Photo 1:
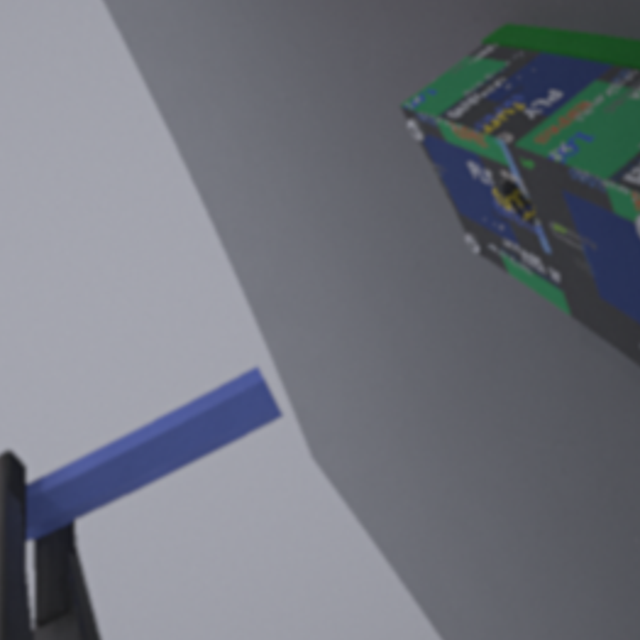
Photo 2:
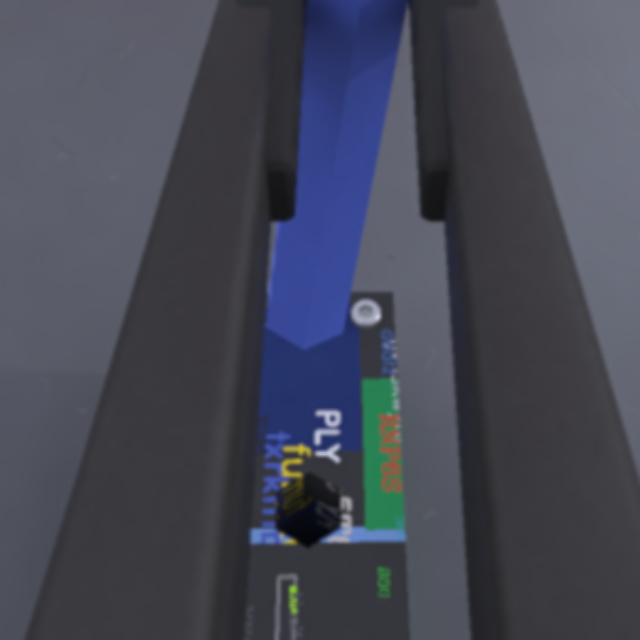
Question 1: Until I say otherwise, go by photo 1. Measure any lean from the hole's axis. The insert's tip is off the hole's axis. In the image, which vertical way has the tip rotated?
Down
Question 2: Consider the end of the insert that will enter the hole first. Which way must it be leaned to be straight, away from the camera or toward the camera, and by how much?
Toward the camera, 3°
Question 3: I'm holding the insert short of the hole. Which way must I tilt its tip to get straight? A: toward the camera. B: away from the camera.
A
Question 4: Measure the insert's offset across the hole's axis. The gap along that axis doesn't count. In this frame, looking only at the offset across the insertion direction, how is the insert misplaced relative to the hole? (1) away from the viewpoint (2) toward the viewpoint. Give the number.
2
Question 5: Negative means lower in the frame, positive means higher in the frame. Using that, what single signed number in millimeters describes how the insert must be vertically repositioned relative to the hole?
+1.5 mm
